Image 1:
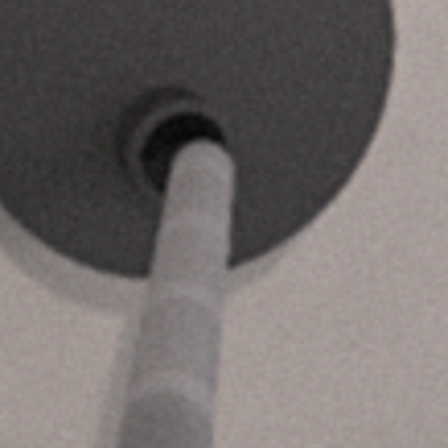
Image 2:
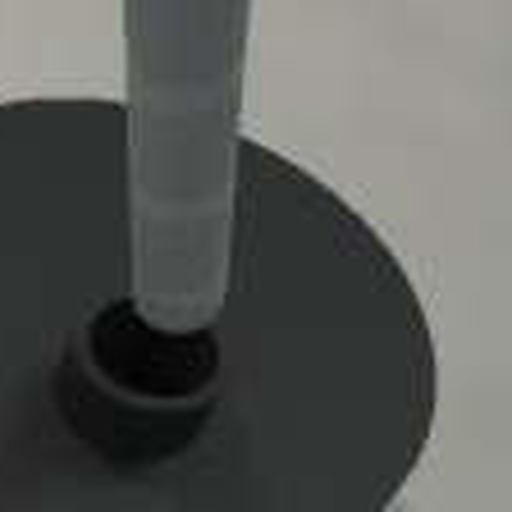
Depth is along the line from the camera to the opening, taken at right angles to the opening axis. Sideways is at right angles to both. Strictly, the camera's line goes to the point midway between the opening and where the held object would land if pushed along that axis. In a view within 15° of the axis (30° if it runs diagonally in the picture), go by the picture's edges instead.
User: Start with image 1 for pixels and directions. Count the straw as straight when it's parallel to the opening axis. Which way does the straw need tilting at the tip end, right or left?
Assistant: Left
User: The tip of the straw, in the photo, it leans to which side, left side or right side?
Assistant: right
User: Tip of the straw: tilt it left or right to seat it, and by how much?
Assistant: Left by 21°
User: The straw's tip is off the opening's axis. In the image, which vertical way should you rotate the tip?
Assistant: Down
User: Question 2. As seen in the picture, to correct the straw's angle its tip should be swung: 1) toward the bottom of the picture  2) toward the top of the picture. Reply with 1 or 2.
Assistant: 1
